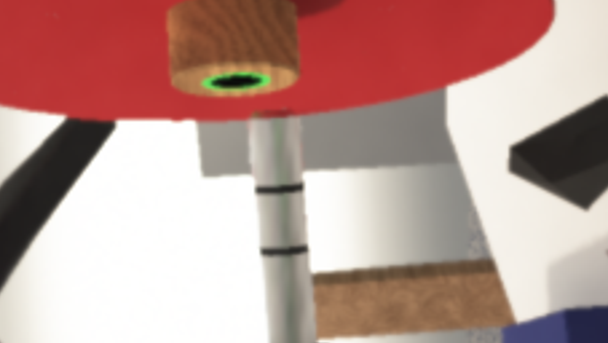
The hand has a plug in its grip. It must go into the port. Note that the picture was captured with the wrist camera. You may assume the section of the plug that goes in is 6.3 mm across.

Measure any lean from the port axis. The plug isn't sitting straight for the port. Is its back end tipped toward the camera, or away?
Away
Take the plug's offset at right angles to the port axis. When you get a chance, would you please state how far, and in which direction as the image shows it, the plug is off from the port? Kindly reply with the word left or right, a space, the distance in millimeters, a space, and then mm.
right 4 mm
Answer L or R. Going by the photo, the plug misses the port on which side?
R
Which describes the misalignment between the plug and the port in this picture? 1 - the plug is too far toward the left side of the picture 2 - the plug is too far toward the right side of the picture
2
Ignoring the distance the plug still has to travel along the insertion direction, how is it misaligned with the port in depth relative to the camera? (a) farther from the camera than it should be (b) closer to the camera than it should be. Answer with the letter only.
b
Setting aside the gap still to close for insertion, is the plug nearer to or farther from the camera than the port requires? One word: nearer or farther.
nearer
